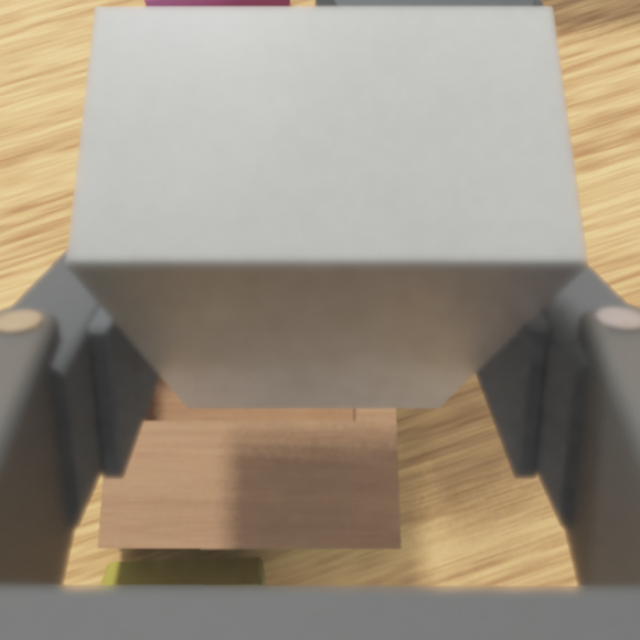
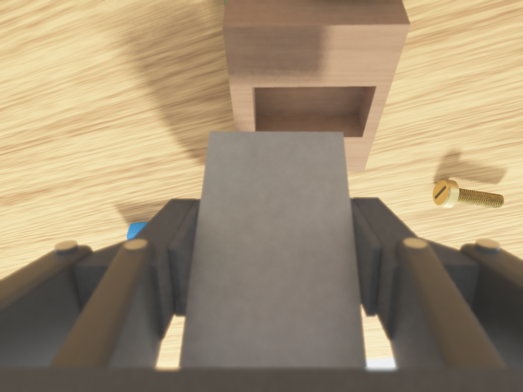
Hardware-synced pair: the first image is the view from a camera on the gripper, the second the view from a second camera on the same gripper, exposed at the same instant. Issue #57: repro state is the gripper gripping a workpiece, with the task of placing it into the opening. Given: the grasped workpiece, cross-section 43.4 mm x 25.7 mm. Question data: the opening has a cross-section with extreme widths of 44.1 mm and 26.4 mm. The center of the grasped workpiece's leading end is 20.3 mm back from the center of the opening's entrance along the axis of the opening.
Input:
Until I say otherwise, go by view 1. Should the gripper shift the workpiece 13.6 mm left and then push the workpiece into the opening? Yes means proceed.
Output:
No. Swing the workpiece's tail end 3° down in the image, pivoting on its leading end. Then make that move, and guide it straight in.
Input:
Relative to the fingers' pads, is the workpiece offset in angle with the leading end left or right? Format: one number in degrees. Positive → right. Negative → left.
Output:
-1
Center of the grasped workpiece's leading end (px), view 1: (312, 335)
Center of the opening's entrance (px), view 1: (245, 353)
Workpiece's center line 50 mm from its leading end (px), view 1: (318, 239)
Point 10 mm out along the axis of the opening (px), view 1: (241, 345)
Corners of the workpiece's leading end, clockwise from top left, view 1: (194, 266), (429, 266), (438, 408), (187, 408)
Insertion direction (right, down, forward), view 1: [0.02, 0.33, 0.94]
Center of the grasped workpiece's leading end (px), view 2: (276, 154)
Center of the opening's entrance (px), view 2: (311, 114)
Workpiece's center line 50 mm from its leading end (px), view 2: (273, 294)
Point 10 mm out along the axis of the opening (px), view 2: (312, 133)
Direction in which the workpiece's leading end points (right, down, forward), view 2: [0.03, -0.85, 0.52]
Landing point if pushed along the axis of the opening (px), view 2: (275, 114)
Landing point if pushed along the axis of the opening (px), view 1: (312, 353)
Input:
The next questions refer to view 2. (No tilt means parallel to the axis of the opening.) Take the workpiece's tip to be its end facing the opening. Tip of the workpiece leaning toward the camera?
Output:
Yes
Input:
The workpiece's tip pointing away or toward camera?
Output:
toward
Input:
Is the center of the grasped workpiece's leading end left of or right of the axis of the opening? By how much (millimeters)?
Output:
Left, 13.6 mm
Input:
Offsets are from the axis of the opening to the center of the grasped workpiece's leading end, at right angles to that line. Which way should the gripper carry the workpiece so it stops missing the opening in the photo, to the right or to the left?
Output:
It should carry it to the right.
